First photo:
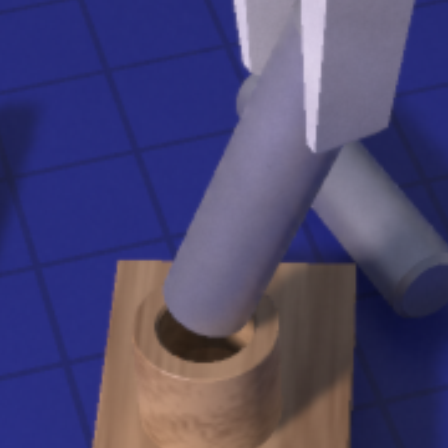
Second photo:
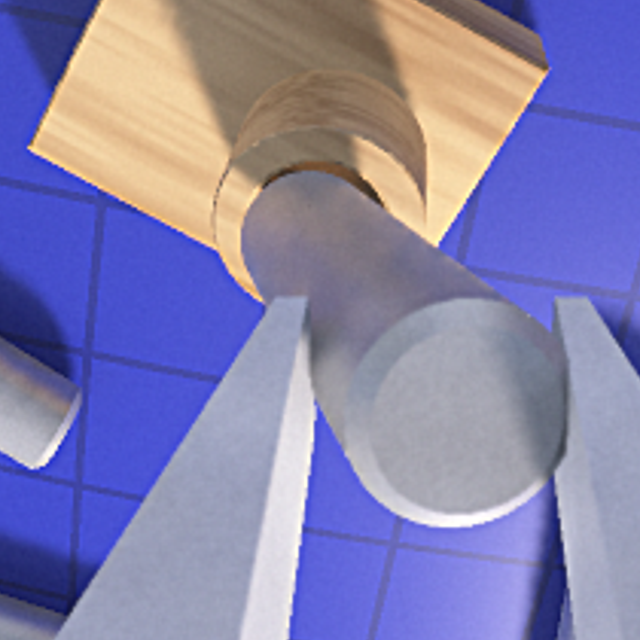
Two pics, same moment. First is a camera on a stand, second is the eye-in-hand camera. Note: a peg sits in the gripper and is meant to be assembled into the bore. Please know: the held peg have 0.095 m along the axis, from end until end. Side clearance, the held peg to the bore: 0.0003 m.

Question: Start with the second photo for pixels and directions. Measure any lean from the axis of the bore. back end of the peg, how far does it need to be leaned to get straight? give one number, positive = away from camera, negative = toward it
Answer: +18°
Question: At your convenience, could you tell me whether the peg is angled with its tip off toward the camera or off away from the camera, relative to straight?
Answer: Away
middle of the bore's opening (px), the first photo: [205, 324]
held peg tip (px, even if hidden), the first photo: [205, 303]
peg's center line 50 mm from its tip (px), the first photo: [274, 166]
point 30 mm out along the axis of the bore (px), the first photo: [200, 232]
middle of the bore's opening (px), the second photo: [318, 227]
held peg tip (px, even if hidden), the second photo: [307, 237]
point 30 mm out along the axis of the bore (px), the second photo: [301, 315]
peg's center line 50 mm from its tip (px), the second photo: [368, 308]
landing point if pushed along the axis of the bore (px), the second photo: [310, 222]
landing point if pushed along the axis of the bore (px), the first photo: [206, 320]
